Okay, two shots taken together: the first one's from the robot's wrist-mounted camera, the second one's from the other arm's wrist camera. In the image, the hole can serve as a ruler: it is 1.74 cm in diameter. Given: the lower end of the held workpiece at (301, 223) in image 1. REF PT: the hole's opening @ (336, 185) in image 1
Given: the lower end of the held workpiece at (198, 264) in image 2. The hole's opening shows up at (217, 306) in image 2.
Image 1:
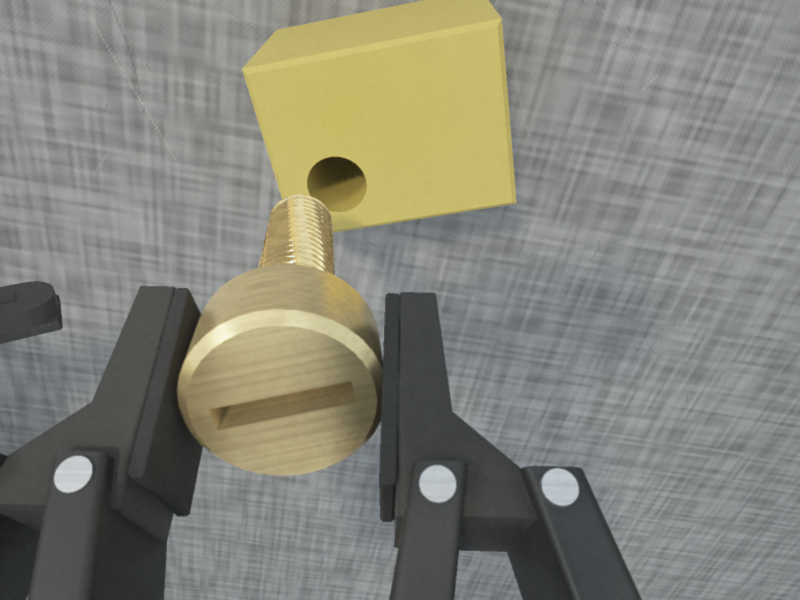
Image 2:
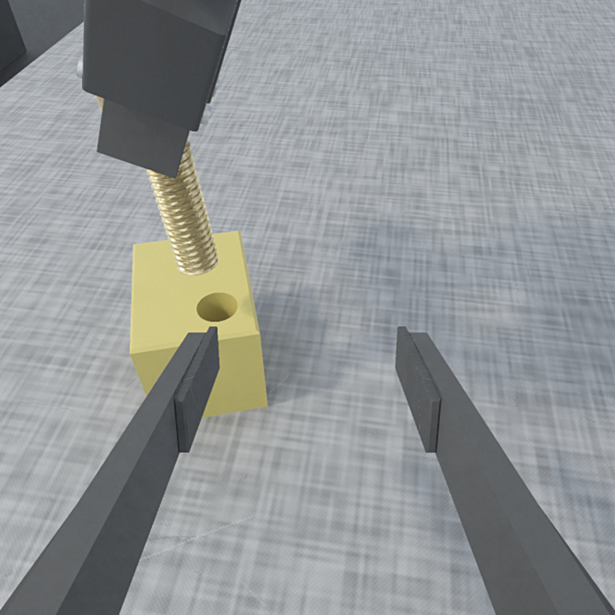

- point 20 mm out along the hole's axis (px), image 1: (329, 216)
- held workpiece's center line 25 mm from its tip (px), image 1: (297, 267)
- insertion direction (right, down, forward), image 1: [0.02, -0.55, 0.83]
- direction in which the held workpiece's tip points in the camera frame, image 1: [-0.09, -0.47, 0.88]
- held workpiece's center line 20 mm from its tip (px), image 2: (185, 217)
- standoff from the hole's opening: 29.4 mm
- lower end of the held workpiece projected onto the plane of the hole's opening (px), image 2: (209, 317)
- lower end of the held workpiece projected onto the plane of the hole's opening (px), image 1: (315, 176)

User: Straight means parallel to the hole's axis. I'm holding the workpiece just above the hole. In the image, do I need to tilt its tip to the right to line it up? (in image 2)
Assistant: No

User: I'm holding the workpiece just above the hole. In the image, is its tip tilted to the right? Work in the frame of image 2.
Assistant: Yes

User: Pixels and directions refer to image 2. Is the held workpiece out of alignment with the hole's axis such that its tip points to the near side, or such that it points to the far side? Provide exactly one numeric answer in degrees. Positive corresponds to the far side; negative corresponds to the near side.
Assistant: -7

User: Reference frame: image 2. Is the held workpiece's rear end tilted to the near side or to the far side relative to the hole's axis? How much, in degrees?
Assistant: far side, 7 deg

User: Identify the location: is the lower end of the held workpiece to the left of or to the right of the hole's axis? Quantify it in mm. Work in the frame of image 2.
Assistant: left, 3.9 mm

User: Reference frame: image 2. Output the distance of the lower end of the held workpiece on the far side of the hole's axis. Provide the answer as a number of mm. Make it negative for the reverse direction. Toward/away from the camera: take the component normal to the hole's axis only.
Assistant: -5.2

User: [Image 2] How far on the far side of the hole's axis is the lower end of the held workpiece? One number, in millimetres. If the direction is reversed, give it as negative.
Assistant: -5.2

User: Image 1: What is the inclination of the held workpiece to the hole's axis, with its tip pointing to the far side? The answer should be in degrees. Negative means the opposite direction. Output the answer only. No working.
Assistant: 7
